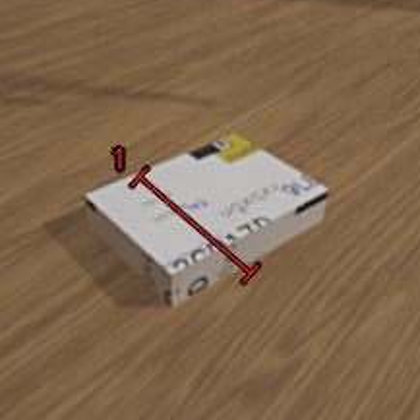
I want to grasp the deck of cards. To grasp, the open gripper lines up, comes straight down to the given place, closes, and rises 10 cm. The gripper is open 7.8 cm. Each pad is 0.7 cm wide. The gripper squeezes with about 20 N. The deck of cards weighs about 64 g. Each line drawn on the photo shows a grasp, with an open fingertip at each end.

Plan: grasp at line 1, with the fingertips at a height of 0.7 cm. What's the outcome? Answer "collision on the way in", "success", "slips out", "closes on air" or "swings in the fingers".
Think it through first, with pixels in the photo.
Open fingertips: (139, 177) and (250, 273)
Way in: clear.
The fingers overlap it by 1.0 cm from their tips.
Width at the pads: 5.8 cm
Once gripped, the pads press on it head-on.
Weight: about 64 g
Center of mass: (208, 208), 1.0 cm horizontally from the middle of where it's gripped
The pads can hold that.
Answer: success
